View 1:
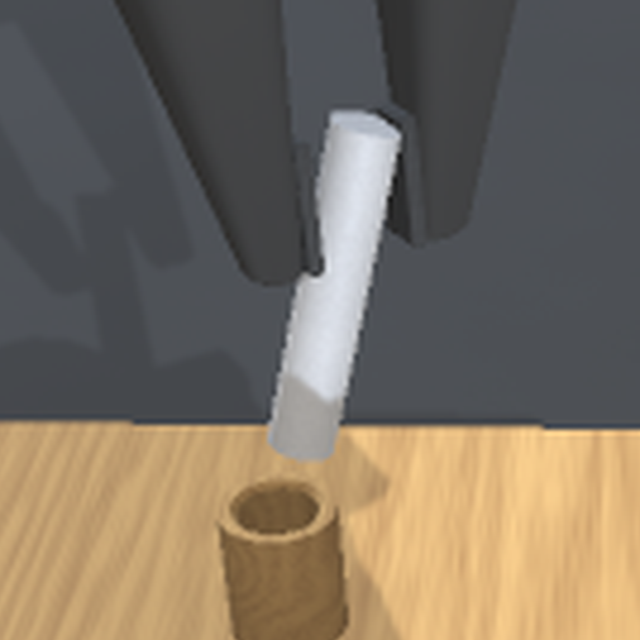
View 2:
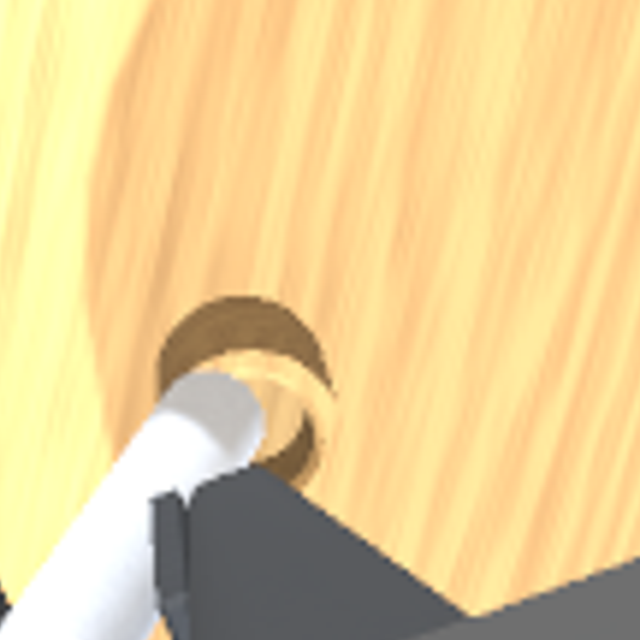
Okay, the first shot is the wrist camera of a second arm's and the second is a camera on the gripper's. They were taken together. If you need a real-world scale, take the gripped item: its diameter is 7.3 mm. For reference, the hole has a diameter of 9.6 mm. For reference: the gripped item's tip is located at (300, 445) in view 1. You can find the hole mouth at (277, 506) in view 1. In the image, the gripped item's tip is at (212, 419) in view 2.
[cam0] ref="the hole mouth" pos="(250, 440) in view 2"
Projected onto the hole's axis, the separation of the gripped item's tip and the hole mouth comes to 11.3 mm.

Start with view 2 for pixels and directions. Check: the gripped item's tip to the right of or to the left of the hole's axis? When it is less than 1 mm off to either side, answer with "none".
left
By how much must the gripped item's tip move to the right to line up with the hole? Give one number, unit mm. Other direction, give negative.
2.5
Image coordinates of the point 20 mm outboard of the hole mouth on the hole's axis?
(264, 535)
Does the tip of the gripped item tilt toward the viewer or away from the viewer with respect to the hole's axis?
toward
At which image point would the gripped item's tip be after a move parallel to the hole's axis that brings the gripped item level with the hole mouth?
(208, 373)
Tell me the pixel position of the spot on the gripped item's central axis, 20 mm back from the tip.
(130, 548)
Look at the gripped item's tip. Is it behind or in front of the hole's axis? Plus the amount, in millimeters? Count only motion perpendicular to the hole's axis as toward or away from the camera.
5.6 mm in front
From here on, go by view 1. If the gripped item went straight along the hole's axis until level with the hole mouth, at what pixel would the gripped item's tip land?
(309, 529)
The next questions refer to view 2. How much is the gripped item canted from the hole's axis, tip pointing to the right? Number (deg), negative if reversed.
16.4
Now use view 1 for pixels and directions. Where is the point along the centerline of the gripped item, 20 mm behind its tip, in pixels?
(335, 275)
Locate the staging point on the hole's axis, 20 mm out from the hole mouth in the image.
(260, 355)
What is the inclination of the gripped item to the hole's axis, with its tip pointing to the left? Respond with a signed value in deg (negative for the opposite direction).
15.6
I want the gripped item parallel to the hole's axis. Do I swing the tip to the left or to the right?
right
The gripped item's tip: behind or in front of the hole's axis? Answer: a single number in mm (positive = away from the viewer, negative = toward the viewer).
-5.1
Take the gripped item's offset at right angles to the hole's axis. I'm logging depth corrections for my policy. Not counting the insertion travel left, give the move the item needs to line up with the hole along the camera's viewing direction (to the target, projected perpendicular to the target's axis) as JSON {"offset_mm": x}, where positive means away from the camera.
{"offset_mm": 5.1}
